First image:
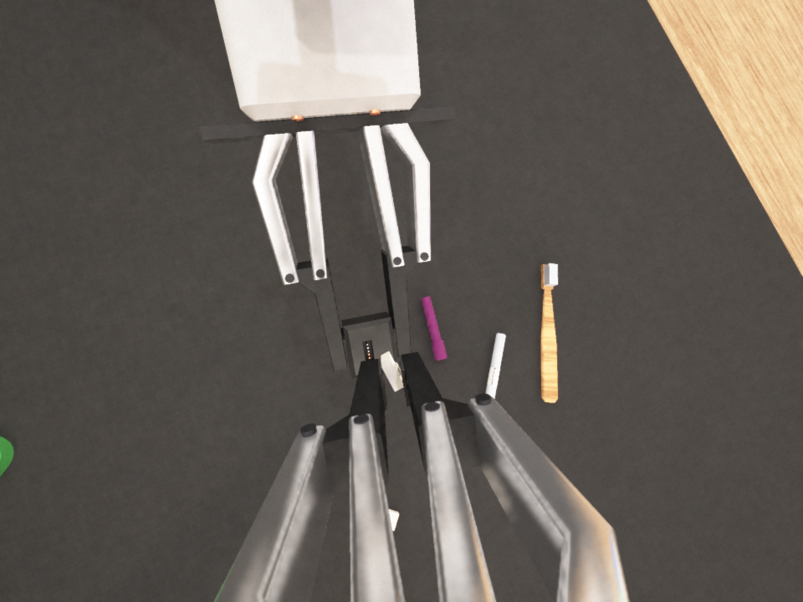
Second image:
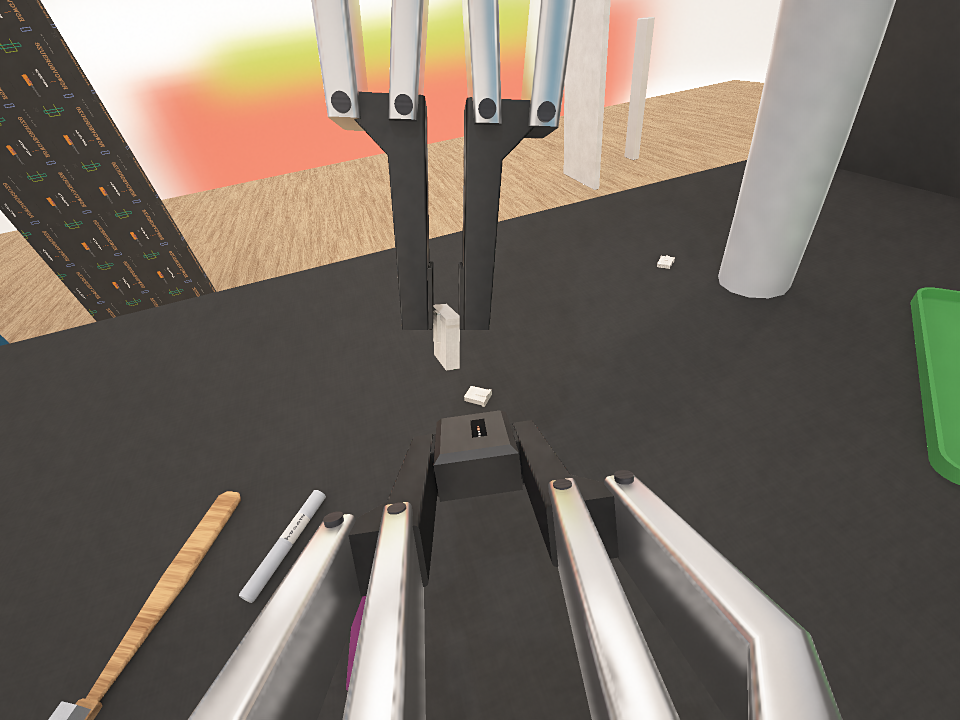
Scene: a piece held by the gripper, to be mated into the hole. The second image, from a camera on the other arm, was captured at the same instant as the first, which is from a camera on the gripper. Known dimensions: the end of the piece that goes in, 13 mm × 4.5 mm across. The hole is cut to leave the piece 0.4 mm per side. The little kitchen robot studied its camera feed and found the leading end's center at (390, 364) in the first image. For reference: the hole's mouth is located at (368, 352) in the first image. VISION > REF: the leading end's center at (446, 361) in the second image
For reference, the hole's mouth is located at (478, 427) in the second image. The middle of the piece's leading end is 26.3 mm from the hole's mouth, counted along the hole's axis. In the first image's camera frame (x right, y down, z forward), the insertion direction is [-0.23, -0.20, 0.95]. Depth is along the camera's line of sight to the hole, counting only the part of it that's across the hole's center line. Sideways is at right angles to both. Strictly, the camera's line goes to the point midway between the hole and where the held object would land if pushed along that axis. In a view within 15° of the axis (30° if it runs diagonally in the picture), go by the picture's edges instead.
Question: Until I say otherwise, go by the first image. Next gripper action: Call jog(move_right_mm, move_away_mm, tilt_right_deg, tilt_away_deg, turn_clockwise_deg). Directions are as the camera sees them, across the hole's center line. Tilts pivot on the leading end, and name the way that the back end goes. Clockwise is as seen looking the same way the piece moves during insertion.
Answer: jog(-7.8, -0.4, 6, 10, 18)
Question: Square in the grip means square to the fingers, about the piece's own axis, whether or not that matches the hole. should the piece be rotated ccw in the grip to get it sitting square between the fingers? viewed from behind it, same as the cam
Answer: no
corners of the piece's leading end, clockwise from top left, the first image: (380, 355), (388, 351), (401, 373), (392, 378)
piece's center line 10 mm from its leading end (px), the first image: (391, 370)
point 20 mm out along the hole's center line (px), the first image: (374, 365)
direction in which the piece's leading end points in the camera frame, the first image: [-0.06, -0.09, 0.99]
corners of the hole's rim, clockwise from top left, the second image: (470, 420), (484, 418), (487, 435), (472, 437)
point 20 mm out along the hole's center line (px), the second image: (471, 375)
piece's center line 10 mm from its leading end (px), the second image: (446, 333)
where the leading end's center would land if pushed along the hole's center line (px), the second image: (456, 432)
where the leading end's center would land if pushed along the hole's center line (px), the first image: (381, 347)
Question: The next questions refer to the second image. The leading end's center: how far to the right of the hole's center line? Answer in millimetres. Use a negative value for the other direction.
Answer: -8
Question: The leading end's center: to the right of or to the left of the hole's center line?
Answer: left
